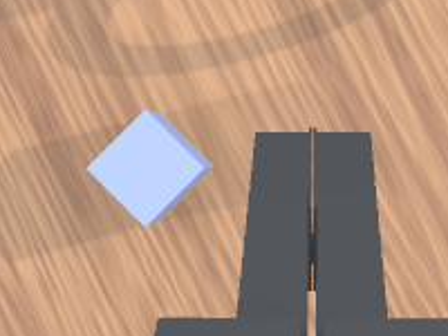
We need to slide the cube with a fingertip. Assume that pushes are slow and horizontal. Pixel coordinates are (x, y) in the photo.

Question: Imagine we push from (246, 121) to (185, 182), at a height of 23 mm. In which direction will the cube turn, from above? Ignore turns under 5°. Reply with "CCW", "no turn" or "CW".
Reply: CW
